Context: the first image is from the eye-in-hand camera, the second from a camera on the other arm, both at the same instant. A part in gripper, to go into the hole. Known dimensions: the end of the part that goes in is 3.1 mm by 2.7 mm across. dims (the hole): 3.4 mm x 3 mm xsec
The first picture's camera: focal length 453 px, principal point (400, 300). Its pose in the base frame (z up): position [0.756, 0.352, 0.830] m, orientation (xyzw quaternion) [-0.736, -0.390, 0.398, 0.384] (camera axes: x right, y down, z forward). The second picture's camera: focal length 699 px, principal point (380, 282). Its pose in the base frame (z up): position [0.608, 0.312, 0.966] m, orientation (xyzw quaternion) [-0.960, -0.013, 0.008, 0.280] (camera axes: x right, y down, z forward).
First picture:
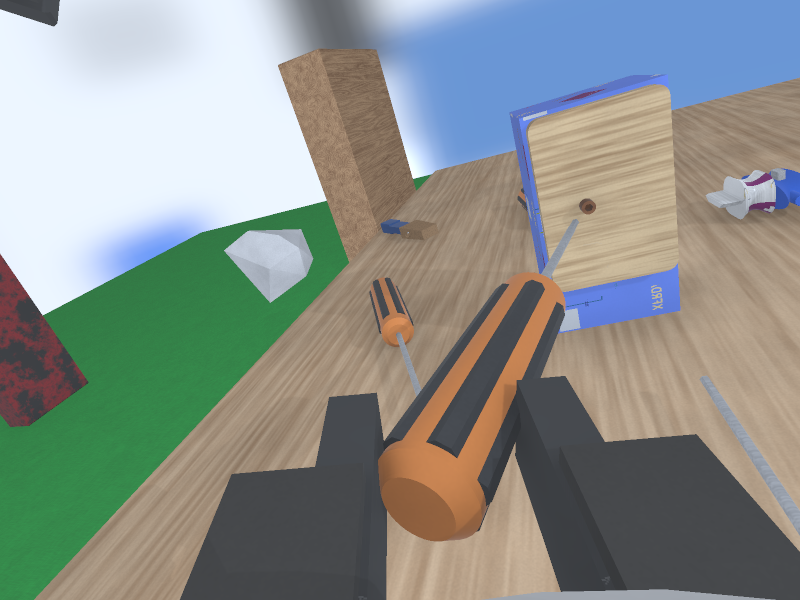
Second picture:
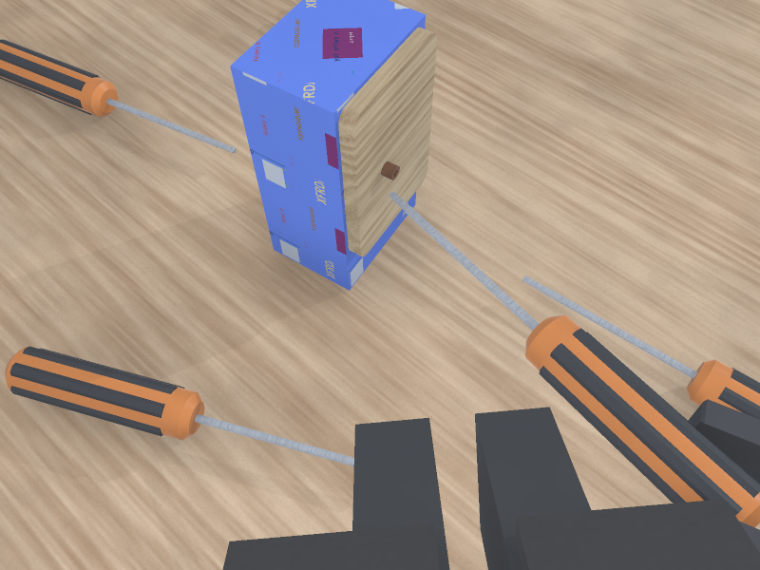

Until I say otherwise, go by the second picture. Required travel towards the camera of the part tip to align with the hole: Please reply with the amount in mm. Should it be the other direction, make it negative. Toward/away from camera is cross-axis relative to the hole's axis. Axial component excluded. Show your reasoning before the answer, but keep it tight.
The second picture: tip at (391, 194), hole at (395, 173)
The first picture: tip at (575, 222), hole at (588, 207)
Let g be the gap along the axis, d the offset away from the second picture's camera, and s the offset downward in the second picture
s ≈ 7.7 mm
In the second picture it looks 2.0 mm out along the axis: 0.94 g + 0.34 d - 0.01 s = 2.0
In the first picture it looks 0.7 mm out along the axis: 0.35 g + 0.93 d + 0.06 s = 0.7
Solving: g = 2.5 mm, d = -0.7 mm
Answer: -0.7

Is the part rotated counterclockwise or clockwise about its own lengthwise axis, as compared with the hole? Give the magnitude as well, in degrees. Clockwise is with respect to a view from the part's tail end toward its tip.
Hard to tell from this view: somewhere between 28° clockwise and 6° counterclockwise. A closer look or another angle would help.

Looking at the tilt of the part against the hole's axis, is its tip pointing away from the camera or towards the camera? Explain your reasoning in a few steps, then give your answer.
If it were straight, the part would be seen about 71° from end-on
It's seen about 56° from end-on
Its tail end leans 71 - 56 = 15° towards the camera, so its tip points away from the camera
Answer: Away

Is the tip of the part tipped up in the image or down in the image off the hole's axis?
Up

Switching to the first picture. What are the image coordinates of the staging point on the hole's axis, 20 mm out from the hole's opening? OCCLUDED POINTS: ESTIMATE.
(602, 220)

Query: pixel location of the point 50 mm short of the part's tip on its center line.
(552, 264)

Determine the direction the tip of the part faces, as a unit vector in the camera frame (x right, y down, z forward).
[0.46, -0.42, 0.78]

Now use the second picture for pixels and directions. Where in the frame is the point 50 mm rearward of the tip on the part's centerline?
(482, 277)

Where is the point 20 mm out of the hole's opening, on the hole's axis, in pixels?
(442, 195)

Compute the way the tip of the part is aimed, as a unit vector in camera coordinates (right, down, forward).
[-0.61, -0.63, 0.49]

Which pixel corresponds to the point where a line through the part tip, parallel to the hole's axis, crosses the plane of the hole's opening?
(386, 191)

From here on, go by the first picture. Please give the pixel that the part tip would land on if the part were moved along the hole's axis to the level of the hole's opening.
(574, 220)
